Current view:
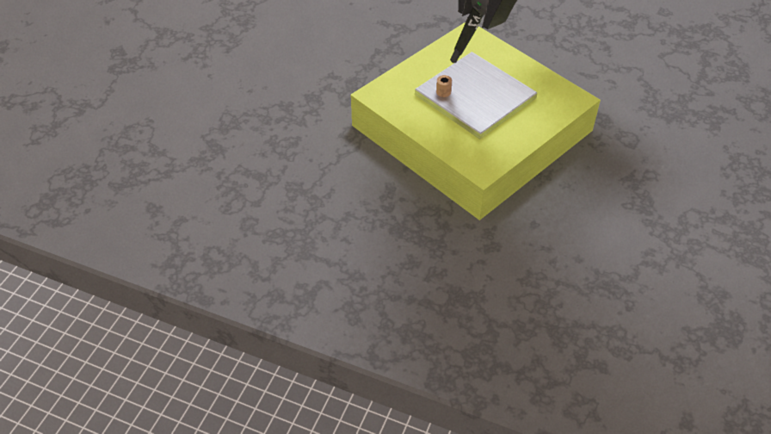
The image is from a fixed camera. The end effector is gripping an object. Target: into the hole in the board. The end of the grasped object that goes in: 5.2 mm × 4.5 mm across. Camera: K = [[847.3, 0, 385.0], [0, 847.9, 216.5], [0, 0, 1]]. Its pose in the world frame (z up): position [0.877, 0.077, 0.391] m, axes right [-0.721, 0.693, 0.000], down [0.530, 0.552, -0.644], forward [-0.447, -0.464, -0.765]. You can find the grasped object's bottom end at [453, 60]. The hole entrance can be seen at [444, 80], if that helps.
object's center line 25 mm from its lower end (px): [466, 35]
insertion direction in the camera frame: [0.00, 0.64, 0.77]
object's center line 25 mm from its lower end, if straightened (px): [456, 27]
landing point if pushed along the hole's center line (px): [452, 73]
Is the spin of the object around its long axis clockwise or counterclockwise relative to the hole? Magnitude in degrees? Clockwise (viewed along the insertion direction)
Can't tell exactly from this view: somewhere between 33° clockwise and 10° counterclockwise. I'd look again from closer, or from another side.
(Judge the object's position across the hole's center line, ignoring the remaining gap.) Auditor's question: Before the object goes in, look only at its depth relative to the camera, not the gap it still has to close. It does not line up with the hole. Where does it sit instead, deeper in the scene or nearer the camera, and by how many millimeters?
Deeper in the scene, 7 mm
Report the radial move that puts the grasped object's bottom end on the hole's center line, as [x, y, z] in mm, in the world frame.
[8.3, 1.0, 0.0]
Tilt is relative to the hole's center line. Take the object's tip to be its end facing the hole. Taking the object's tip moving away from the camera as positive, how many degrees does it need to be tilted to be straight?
-13°
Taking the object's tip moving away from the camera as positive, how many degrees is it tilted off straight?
13°
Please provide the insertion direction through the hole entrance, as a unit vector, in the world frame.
[0.00, 0.00, -1.00]
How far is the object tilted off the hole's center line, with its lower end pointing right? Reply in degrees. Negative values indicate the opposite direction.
-15
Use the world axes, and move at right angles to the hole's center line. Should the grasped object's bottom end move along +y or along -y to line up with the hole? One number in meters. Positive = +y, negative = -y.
+0.001
